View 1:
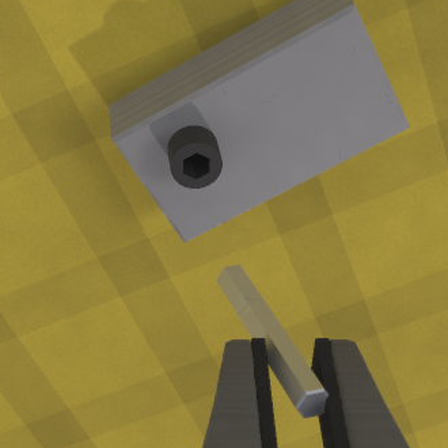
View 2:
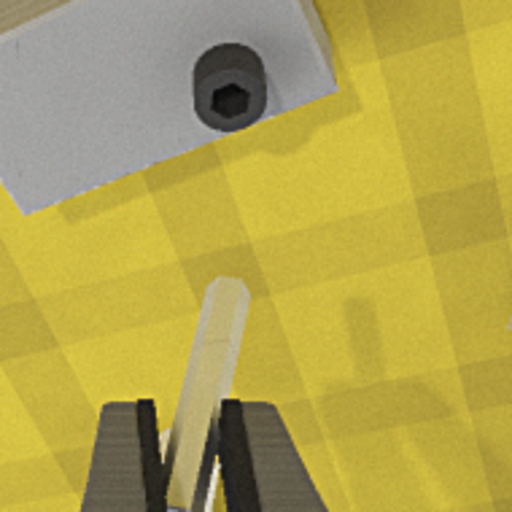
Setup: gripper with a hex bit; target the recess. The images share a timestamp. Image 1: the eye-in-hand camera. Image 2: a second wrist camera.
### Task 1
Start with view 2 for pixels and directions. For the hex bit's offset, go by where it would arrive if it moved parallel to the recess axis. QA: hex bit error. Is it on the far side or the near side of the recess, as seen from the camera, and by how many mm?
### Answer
Far side, 1.7 mm

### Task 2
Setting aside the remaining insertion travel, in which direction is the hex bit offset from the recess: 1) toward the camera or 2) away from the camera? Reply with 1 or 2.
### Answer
2

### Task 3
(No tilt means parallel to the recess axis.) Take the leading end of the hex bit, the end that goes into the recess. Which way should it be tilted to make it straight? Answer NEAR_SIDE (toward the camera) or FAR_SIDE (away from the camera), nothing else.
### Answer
FAR_SIDE

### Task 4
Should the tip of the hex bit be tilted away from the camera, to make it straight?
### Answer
Yes

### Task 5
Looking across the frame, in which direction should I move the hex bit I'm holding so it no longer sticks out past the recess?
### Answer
To the right.

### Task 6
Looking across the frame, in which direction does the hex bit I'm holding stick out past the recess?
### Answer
To the left.

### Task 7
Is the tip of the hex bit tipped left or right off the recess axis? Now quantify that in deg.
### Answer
12 degrees right

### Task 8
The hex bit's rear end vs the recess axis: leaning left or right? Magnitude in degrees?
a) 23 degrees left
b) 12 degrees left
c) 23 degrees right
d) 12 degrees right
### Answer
b
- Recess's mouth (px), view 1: (196, 166)
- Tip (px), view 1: (231, 276)
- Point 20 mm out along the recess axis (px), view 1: (208, 219)
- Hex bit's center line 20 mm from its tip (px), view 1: (273, 341)
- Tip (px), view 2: (229, 289)
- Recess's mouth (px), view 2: (230, 101)
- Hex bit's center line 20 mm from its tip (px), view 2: (201, 409)
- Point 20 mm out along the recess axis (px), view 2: (235, 179)
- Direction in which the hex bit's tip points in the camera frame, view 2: [0.27, -0.72, 0.64]
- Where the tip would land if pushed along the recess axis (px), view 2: (219, 112)
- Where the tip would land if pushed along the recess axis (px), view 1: (203, 157)
